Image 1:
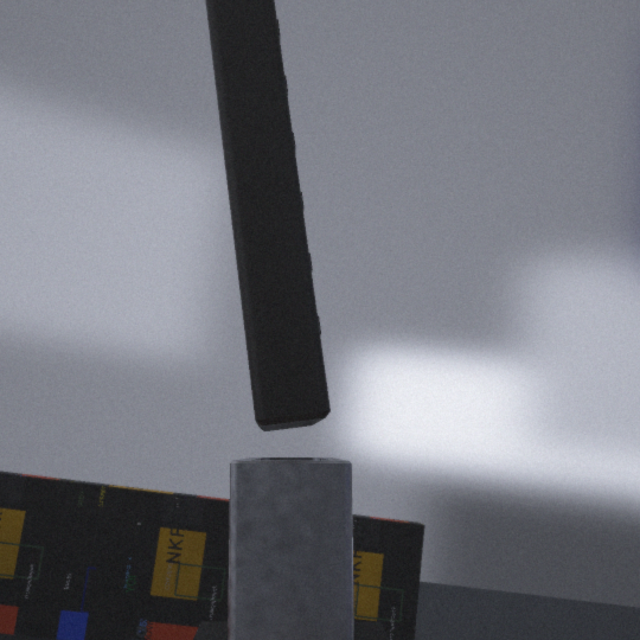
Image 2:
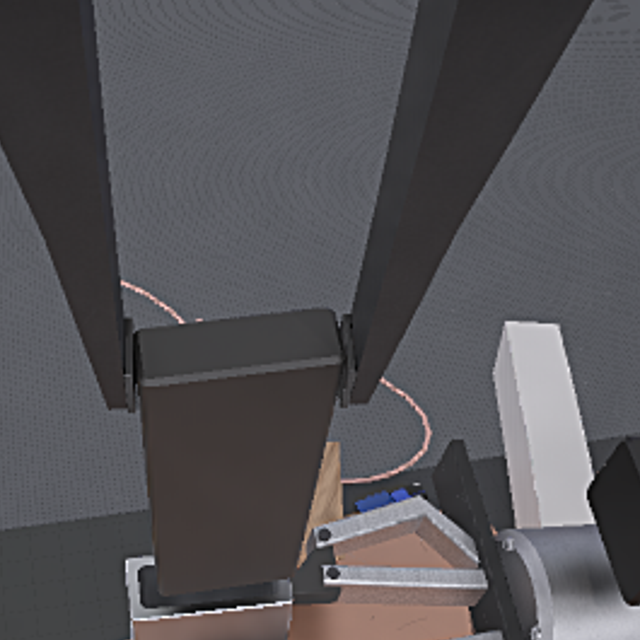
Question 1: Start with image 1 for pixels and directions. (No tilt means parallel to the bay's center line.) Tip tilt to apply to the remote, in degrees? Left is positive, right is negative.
+7°
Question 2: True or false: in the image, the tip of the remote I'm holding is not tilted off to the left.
True
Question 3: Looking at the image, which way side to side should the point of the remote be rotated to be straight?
Left
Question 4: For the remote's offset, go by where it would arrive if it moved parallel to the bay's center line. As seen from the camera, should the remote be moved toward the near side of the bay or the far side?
far
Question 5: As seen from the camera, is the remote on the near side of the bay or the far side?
near
